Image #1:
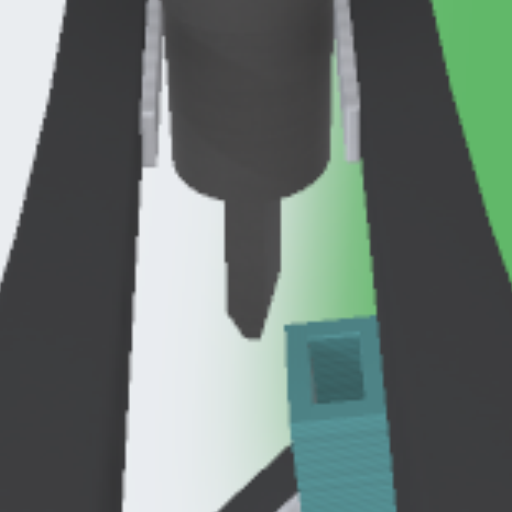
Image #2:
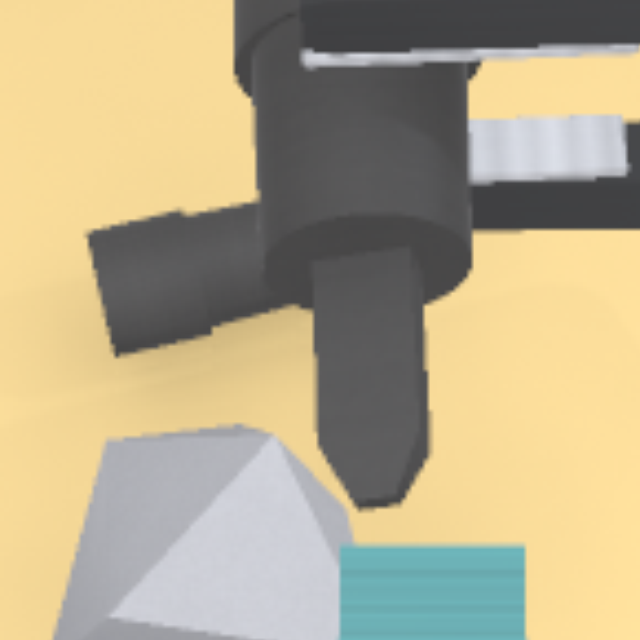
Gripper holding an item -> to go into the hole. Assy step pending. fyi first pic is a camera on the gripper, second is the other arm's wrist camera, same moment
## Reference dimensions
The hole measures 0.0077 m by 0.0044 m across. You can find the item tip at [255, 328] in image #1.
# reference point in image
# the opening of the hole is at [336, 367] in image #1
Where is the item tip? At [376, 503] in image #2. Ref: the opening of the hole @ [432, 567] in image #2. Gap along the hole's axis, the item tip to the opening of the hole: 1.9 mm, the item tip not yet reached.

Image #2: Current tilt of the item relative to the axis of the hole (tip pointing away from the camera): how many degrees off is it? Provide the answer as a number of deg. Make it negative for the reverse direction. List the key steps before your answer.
Tip at [376, 503]
30 mm back along its center line: [360, 111]
If it were straight, that would be at [380, 89]
The difference has a component of 20.1 px further from the camera
At about 7.05 px/mm, that's 20.1 / 7.05 = 2.9 mm
Its tail end leans asin(2.9 / 30) = 6° that way, so its tip points nearer to the camera
Final answer: -6
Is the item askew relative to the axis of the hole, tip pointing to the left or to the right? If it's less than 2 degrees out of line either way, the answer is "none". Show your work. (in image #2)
Tip at [376, 503]
30 mm back along its center line: [360, 111]
If it were straight, that would be at [380, 89]
The difference has a component of 20.4 px to the left
At about 14.59 px/mm, that's 20.4 / 14.59 = 1.4 mm
Its tail end leans asin(1.4 / 30) = 3° that way, so its tip points to the right
Final answer: Right
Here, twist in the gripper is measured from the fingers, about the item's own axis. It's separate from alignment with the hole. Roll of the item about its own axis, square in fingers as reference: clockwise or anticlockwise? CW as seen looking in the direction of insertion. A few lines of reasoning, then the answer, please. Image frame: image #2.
Across its tip, its midline runs from [355, 506] to [398, 500]
Square in the fingers, that would run from [354, 504] to [398, 502]
So it's rolled about 12° clockwise
Final answer: Clockwise
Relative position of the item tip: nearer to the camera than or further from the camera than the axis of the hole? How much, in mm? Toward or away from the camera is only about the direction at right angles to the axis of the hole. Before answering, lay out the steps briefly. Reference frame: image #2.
Image #2: tip at [376, 503], hole at [432, 567]
Image #1: tip at [255, 328], hole at [336, 367]
Let g be the gap along the axis, d the offset away from image #2's camera, and s the offset to the right in image #2
s ≈ -3.6 mm
In image #2 it looks 4.0 mm out along the axis: 0.94 g - 0.33 d = 4.0
In image #1 it looks -6.5 mm across the axis (right is positive): 1.0 d - 0.02 s = -6.5
Solving: g = 1.9 mm, d = -6.6 mm
Final answer: 6.6 mm nearer
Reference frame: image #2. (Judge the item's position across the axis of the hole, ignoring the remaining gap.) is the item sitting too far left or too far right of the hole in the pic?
too far left
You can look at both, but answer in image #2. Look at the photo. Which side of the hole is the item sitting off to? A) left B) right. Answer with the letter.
A
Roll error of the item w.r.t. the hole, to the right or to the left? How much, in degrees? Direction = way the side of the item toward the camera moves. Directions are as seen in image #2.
12 degrees left
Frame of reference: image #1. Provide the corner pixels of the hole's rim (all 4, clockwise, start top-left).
[308, 338], [358, 333], [364, 397], [312, 402]
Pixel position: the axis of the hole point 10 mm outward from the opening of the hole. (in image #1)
[324, 272]
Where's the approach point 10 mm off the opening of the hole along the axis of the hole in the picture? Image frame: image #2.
[432, 424]
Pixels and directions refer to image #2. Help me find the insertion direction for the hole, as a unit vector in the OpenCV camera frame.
[0.00, 0.89, -0.45]
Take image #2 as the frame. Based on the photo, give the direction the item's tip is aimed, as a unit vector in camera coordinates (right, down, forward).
[0.05, 0.84, -0.54]
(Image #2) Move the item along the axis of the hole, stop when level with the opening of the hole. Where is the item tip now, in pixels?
[376, 531]
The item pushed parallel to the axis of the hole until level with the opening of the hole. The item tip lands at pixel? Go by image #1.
[257, 346]
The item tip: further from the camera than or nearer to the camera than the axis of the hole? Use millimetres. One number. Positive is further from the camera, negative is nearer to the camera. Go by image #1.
+3.9
